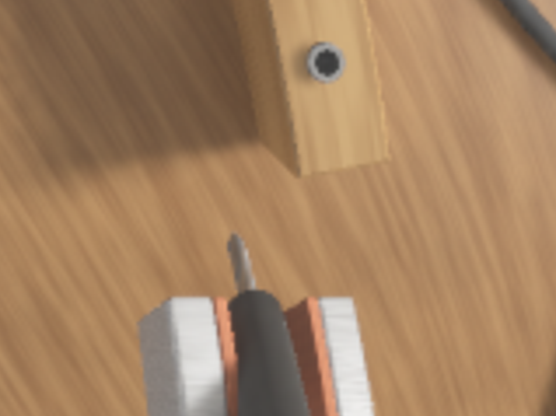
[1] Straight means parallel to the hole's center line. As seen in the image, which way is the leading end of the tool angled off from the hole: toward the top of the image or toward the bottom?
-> top

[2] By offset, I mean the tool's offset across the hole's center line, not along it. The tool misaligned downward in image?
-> Yes

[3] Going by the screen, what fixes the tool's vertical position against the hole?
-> Bring it higher

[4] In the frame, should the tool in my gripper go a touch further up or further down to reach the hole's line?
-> up

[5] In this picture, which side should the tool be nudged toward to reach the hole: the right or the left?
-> It should be nudged toward the right.
